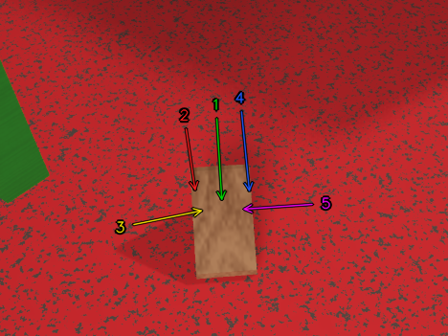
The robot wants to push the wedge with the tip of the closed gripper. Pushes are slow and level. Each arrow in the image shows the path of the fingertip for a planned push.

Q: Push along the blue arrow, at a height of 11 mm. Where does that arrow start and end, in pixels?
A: From [241, 111] to [249, 190]

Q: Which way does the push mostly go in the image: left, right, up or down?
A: down

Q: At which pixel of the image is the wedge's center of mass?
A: [223, 216]

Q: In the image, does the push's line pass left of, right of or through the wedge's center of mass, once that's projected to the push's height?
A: Right of it

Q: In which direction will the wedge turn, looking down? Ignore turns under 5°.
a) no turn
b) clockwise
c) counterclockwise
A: b
